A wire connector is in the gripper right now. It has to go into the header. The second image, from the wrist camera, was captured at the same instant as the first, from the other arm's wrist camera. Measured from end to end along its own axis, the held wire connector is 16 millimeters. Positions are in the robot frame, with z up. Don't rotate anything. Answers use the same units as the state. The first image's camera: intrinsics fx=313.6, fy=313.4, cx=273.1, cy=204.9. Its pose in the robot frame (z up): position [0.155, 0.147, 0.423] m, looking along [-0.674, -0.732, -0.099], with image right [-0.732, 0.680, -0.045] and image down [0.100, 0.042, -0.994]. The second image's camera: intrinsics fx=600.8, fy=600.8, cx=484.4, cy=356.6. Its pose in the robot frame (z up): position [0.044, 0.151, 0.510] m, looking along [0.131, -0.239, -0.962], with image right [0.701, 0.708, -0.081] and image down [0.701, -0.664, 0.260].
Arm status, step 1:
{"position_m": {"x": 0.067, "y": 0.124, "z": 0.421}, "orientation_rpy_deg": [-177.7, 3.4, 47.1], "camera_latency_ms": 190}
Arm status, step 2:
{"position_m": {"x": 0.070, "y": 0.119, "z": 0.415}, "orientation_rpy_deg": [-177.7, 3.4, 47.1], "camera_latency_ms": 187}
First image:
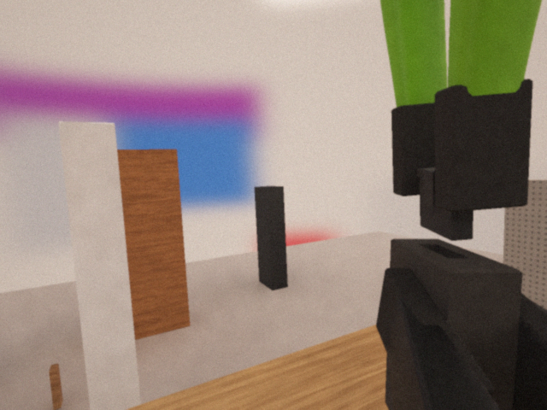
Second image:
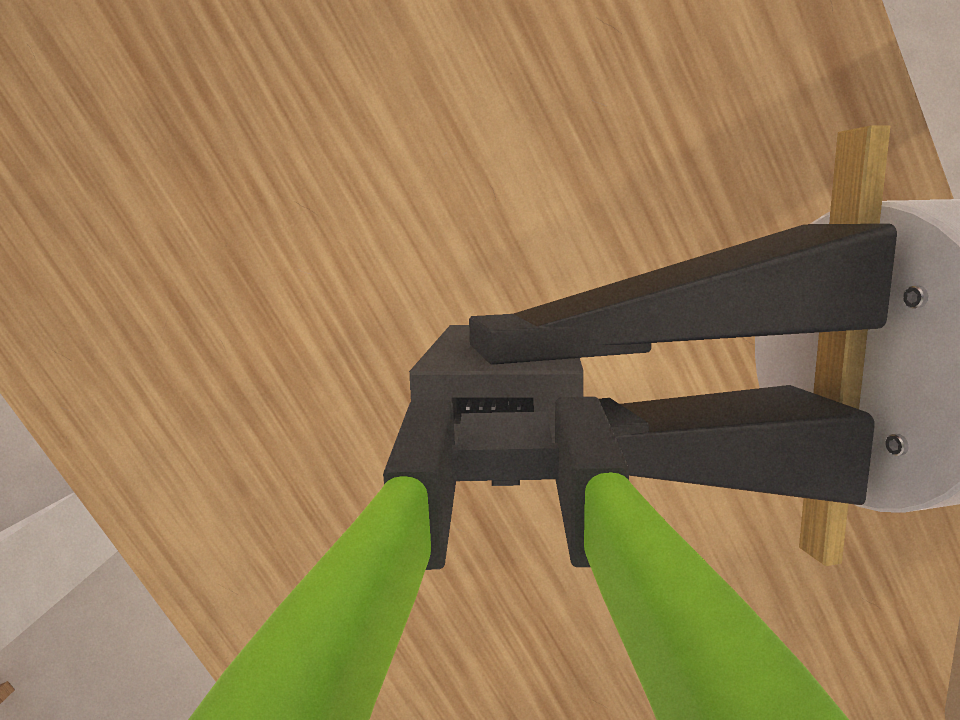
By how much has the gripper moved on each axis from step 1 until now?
{"x": 0.003, "y": -0.005, "z": -0.006}
